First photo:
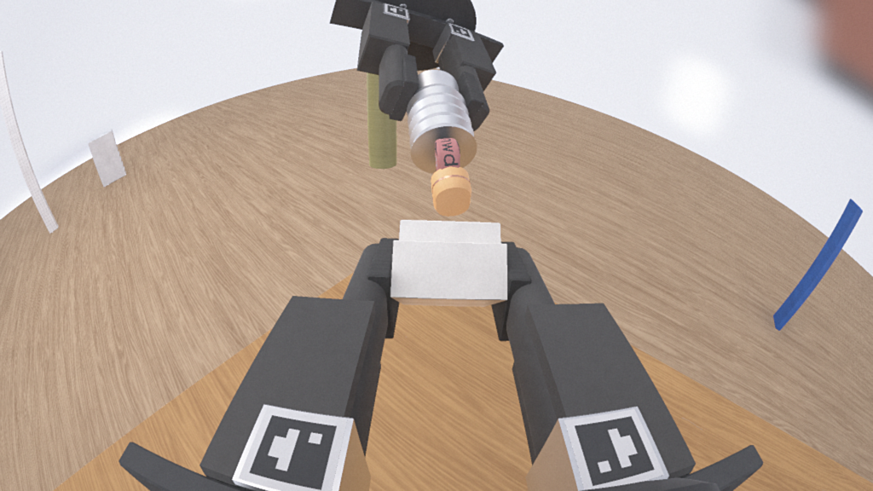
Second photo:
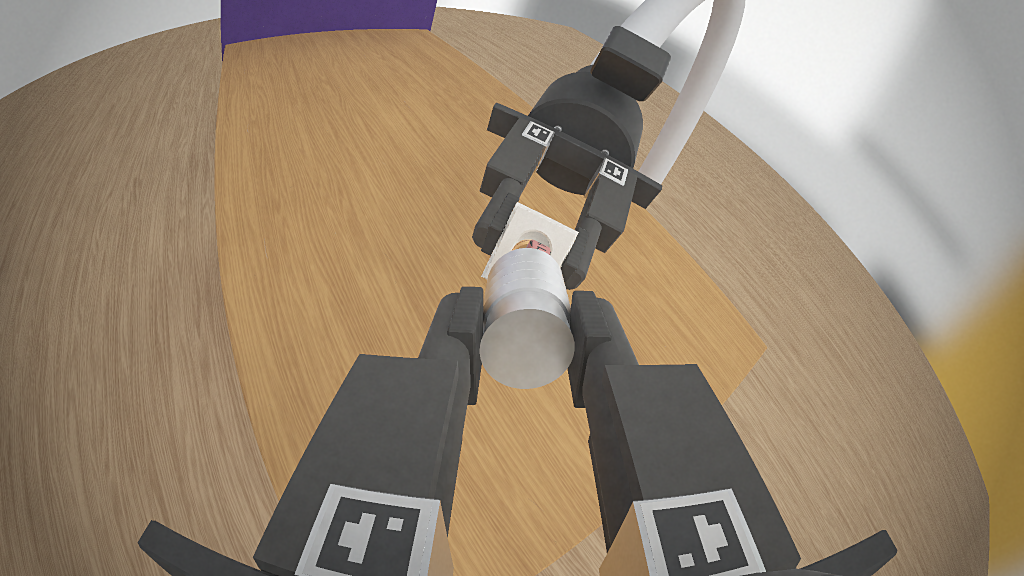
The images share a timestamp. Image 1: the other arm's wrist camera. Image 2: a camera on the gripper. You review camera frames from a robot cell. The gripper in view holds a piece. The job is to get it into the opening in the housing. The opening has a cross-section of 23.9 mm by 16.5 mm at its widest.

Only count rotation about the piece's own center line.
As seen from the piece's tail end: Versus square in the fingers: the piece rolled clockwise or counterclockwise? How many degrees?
Clockwise, 25°
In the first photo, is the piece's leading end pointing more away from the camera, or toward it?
Toward
